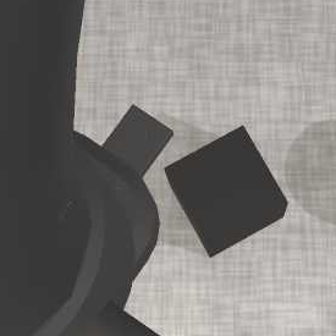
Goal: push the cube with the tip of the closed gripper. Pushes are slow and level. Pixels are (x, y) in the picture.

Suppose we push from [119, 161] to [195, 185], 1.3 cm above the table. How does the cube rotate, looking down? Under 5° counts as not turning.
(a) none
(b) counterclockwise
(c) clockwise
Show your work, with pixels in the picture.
In the picture, it goes mostly right.
The center of mass is at [226, 193].
The push's line passes through the center of mass.
Pushing right, through the center of mass, slides it with almost no turn.
Answer: a
